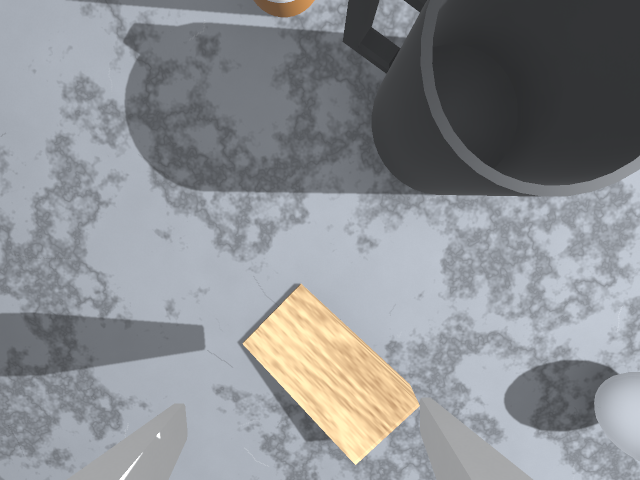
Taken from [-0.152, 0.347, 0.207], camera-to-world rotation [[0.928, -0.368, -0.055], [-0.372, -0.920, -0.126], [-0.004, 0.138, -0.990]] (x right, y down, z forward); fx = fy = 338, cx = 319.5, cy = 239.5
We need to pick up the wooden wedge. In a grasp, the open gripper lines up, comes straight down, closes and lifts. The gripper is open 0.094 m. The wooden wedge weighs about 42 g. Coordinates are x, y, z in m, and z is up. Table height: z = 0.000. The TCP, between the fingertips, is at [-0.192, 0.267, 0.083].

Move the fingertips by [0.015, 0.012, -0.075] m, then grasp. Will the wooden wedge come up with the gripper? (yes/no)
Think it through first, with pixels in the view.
Open fingertips: [248, 314] and [401, 310]
Their height above the table: 0.008 m
Way in: clear.
The fingers overlap it by 0.002 m from their tips.
They meet a corner or a slope.
That's too steep for friction to hold.
Answer: no

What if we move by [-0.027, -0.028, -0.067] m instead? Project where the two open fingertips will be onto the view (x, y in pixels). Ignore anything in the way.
[208, 400] and [362, 397]

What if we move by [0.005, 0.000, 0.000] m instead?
[198, 415] and [432, 409]

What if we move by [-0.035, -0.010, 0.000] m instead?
[120, 469] and [347, 464]

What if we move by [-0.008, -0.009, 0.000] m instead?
[177, 444] and [408, 439]

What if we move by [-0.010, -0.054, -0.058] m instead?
[248, 438] and [407, 434]

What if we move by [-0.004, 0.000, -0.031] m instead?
[204, 380] and [394, 376]

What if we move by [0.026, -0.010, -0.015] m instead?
[262, 395] and [473, 390]
